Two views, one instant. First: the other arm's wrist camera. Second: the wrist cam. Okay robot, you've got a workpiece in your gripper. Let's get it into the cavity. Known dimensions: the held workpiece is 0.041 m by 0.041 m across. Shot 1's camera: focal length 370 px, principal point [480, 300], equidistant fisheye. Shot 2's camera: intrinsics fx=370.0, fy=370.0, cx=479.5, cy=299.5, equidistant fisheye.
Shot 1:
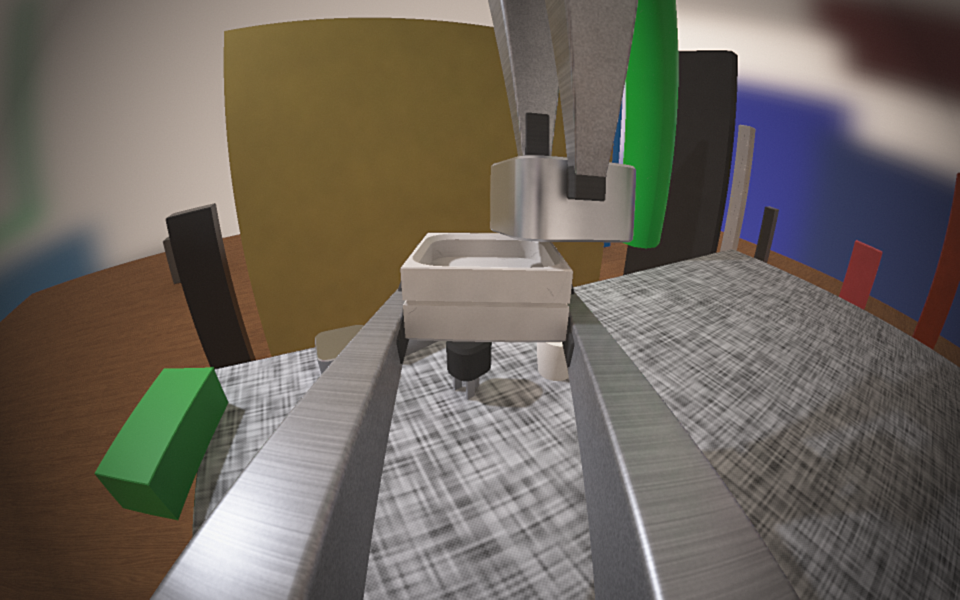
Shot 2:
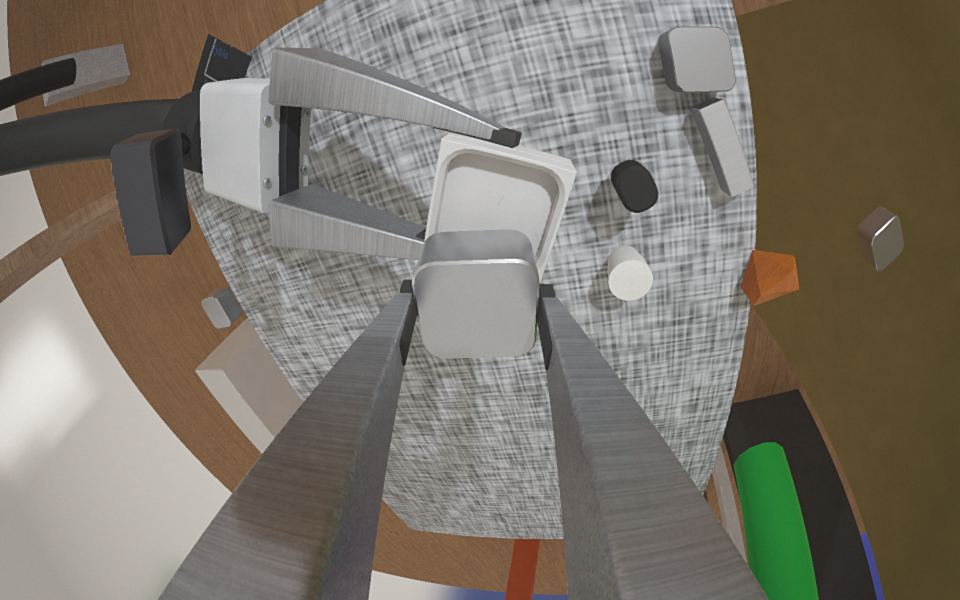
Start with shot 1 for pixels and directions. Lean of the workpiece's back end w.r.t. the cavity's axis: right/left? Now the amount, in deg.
0.8 deg left
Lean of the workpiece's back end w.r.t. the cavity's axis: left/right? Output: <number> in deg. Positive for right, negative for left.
-0.8
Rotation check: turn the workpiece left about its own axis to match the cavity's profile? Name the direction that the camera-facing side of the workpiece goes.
yes
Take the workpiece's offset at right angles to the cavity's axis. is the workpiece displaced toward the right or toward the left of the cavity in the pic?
toward the right
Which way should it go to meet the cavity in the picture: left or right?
Left
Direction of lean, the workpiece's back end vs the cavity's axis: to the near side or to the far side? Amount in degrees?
5.9 deg to the far side
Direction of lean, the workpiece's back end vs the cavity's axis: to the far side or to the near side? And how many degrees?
5.9 deg to the far side
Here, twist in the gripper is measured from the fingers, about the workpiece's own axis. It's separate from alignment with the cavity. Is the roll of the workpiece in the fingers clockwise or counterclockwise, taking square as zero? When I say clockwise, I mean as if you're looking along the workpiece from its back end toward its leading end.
counterclockwise
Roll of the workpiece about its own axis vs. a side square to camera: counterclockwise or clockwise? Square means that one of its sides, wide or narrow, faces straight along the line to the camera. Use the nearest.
counterclockwise
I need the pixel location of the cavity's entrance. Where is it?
[487, 247]
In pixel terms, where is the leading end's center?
[558, 234]
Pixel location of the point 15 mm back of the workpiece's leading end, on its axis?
[559, 190]
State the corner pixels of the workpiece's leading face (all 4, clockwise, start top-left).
[487, 229], [581, 230], [639, 242], [523, 242]
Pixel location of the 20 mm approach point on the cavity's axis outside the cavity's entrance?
[487, 188]
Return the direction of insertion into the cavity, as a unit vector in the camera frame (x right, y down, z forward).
[-0.01, 0.93, 0.37]
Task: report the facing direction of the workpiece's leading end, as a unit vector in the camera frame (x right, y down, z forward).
[-0.01, 0.96, 0.27]
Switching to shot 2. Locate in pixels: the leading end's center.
[478, 277]
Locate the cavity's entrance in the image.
[494, 216]
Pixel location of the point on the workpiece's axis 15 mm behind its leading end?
[477, 299]
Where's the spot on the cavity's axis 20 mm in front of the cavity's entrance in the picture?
[489, 238]
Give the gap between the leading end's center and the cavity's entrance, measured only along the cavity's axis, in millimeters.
5.2
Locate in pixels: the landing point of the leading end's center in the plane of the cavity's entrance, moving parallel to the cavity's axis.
[479, 271]
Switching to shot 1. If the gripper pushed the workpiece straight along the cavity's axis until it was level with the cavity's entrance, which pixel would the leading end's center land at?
[557, 249]
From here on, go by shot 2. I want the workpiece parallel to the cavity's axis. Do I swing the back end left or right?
left
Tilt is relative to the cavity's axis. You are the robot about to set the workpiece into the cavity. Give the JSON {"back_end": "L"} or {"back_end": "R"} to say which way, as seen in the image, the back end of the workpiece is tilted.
{"back_end": "R"}
